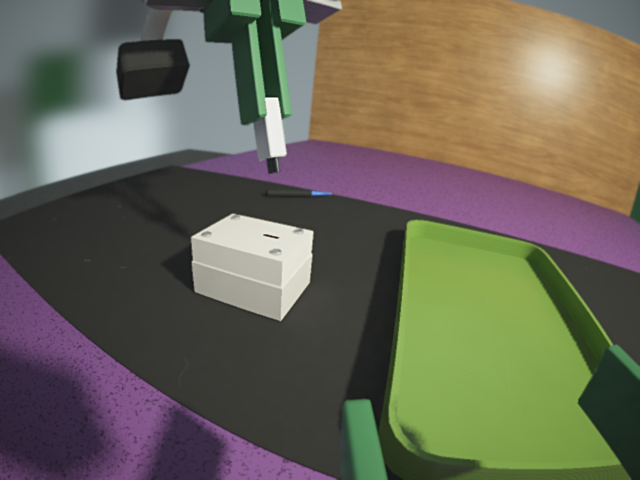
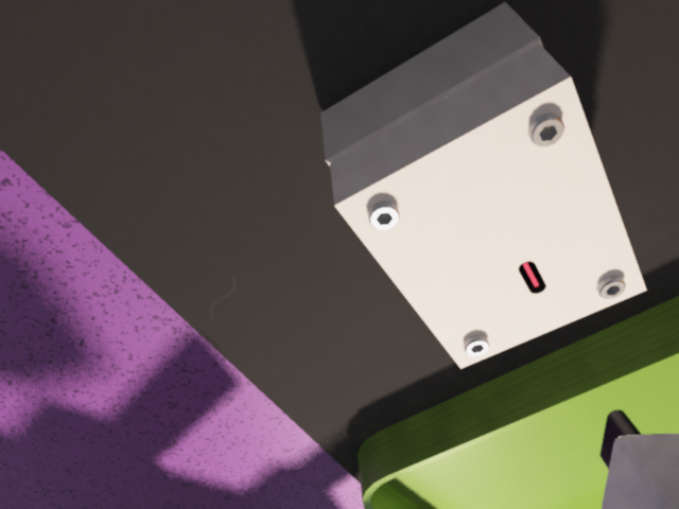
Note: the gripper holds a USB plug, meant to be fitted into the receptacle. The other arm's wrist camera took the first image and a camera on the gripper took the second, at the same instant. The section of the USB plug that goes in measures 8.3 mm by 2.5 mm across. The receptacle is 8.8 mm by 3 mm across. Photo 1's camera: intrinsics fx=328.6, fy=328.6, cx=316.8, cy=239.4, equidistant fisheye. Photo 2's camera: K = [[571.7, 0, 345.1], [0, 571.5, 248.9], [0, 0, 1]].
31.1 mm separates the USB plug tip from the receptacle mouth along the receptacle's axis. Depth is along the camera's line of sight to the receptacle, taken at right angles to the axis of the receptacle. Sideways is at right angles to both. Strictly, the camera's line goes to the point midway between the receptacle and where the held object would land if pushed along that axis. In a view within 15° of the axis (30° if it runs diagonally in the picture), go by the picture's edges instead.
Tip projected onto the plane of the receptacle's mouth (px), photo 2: [533, 277]
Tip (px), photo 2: [611, 434]
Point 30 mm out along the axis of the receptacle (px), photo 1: [274, 175]
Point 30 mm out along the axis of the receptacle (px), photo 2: [606, 427]
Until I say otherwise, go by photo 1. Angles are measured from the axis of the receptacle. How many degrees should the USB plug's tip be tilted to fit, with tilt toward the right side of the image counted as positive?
-12°
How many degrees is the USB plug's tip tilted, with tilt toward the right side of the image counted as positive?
12°
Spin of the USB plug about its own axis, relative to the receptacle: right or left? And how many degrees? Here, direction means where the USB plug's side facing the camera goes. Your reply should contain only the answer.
Left, 31°
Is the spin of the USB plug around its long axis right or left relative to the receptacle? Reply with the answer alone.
Left
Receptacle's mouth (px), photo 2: [532, 277]
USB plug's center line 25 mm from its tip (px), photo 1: [266, 119]
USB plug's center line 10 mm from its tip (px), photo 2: [652, 491]
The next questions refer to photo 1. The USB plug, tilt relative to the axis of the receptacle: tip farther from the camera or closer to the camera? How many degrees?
Closer, 14°
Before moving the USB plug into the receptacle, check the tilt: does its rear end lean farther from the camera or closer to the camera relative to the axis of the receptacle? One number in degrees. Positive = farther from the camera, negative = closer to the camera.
14
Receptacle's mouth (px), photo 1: [271, 236]
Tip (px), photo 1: [274, 173]
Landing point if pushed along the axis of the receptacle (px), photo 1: [271, 236]
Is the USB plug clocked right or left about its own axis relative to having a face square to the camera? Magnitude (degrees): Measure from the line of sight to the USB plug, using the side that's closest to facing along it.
Right, 32°
